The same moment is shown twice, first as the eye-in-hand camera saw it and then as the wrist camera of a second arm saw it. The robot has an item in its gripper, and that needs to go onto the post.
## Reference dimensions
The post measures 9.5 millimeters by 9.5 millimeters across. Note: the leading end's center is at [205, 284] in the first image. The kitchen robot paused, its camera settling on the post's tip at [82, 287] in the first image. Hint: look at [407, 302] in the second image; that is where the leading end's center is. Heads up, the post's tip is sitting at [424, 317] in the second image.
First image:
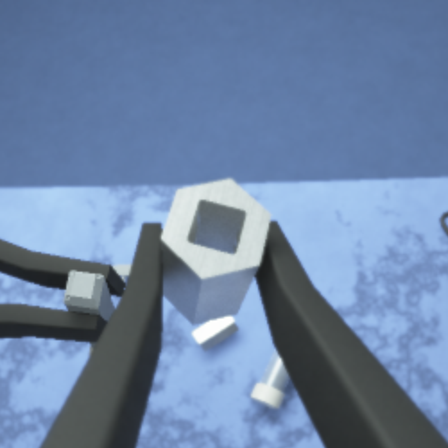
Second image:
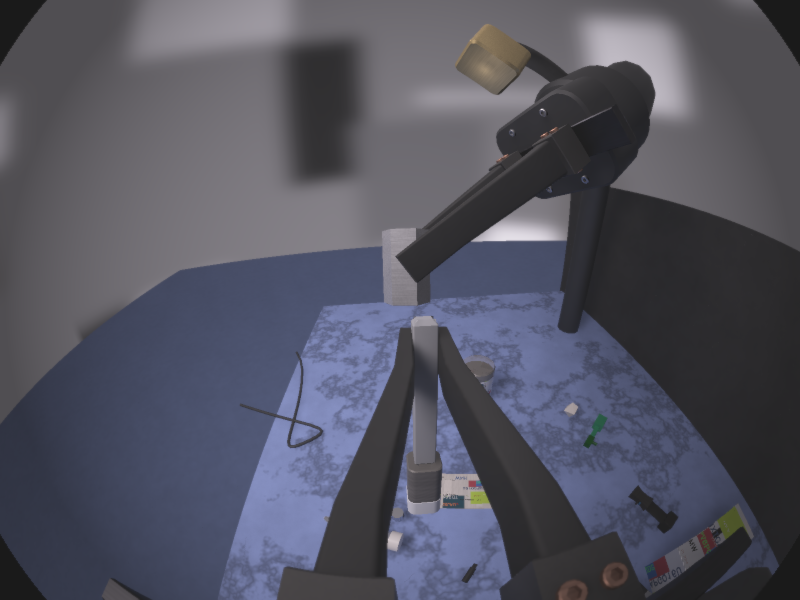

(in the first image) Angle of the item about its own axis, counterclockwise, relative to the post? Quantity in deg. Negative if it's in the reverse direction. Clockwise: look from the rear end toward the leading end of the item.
-10
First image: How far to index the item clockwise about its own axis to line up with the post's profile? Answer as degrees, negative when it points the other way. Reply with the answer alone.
-10
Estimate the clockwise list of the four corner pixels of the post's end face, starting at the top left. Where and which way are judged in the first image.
[71, 271], [100, 275], [94, 303], [65, 298]
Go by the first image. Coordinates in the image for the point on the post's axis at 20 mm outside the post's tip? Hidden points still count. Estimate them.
[68, 257]
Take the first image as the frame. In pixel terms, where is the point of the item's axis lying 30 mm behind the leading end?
[215, 236]
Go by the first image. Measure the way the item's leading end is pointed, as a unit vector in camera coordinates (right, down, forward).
[-0.01, 0.53, 0.85]
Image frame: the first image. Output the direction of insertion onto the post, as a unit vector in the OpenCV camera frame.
[0.00, 0.54, 0.84]
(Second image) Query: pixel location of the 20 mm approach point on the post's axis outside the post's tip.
[423, 264]
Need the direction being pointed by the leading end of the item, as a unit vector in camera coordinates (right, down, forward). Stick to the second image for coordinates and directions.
[0.02, 0.99, 0.15]
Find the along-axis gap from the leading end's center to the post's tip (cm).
0.07 cm
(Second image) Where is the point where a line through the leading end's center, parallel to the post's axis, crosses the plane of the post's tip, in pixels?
[407, 304]
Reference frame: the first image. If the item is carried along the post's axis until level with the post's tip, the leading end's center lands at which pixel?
[205, 285]
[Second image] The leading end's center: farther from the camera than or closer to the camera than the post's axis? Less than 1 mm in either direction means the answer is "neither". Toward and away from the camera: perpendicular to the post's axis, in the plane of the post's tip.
Farther
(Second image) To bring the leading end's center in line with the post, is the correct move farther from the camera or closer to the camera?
Closer
